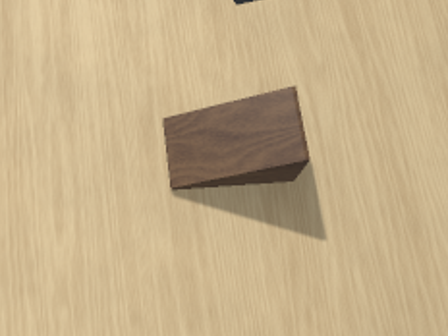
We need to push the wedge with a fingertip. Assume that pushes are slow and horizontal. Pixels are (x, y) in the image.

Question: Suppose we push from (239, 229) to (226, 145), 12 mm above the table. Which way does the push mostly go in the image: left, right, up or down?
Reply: up

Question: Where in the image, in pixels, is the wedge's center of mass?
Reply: (247, 141)

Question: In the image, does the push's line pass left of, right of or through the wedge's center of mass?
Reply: Left of it

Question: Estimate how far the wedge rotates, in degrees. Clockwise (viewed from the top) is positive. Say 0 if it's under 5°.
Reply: 29
